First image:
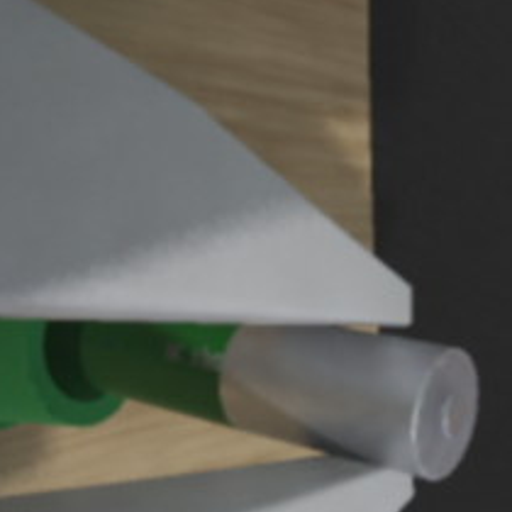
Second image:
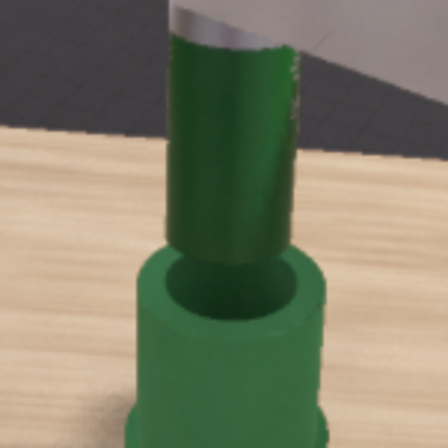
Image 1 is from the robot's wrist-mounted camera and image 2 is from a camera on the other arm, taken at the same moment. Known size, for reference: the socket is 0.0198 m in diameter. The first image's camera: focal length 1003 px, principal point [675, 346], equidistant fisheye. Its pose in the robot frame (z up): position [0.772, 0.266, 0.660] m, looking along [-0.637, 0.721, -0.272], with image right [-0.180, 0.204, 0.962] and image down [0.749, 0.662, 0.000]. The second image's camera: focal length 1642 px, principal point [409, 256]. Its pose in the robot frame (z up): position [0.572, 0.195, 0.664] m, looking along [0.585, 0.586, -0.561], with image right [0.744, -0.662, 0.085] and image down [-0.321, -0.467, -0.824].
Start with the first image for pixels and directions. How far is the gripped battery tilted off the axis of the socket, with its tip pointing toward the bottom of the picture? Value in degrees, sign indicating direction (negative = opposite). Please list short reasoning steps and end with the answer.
Tip at [118, 339]
50 mm back along its center line: [357, 395]
If it were straight, that would be at [356, 338]
The difference has a component of 56.9 px toward the bottom of the picture
At about 7.1 px/mm, that's 56.9 / 7.1 = 8.0 mm
Its tail end leans asin(8.0 / 50) = 9° that way, so its tip points toward the top of the picture
Final answer: -9
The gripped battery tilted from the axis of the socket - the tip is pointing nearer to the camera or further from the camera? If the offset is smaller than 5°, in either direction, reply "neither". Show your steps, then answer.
If it were straight, the gripped battery would be seen about 42° from end-on
It's seen about 44° from end-on
Its tail end leans 44 - 42 = 2° further from the camera, so its tip points nearer to the camera
Final answer: neither
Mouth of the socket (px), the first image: [85, 345]
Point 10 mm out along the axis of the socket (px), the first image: [123, 345]
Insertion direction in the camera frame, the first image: [-0.96, 0.00, 0.27]
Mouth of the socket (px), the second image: [231, 281]
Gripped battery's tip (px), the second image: [228, 239]
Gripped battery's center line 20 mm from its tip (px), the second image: [233, 108]
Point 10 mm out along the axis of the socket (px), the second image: [233, 224]
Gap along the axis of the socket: 8.0 mm
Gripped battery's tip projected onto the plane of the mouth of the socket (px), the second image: [227, 284]
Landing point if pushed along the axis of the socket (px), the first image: [88, 339]
